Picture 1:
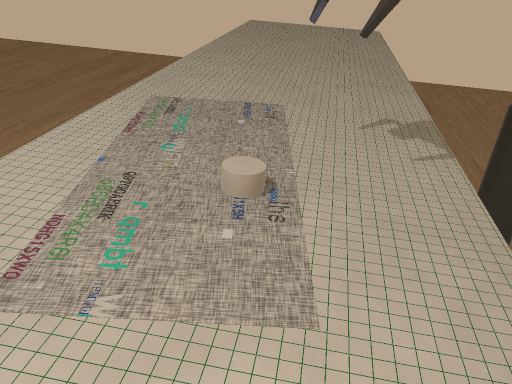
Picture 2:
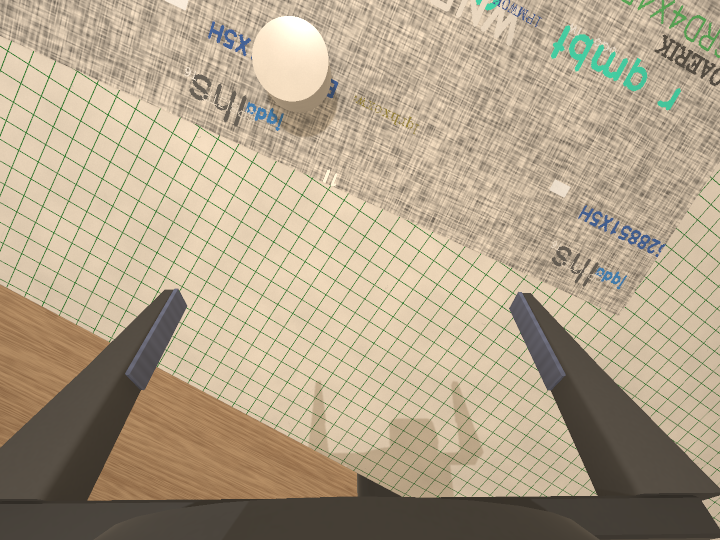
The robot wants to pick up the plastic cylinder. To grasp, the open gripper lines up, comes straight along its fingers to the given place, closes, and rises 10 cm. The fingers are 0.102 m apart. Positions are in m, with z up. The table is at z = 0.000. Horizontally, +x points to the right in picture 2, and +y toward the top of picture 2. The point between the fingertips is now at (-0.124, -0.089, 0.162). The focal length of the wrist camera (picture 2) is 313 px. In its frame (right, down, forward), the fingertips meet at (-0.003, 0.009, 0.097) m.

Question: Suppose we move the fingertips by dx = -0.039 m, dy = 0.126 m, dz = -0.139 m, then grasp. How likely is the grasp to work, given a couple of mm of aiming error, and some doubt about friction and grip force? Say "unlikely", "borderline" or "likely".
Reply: likely

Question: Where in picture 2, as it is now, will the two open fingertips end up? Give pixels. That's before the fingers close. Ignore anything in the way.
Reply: (210, 45) and (368, 50)

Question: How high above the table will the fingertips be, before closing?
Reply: 0.023 m
